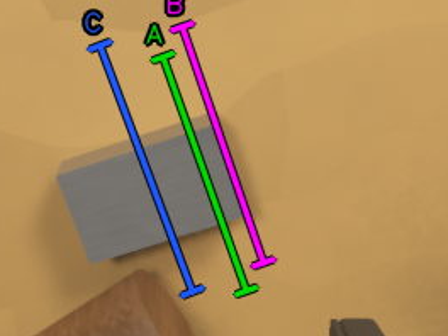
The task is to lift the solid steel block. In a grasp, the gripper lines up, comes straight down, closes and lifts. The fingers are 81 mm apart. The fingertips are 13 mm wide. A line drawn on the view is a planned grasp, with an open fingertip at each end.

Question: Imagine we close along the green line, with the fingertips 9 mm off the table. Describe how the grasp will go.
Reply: It's held firmly, and lifts cleanly.
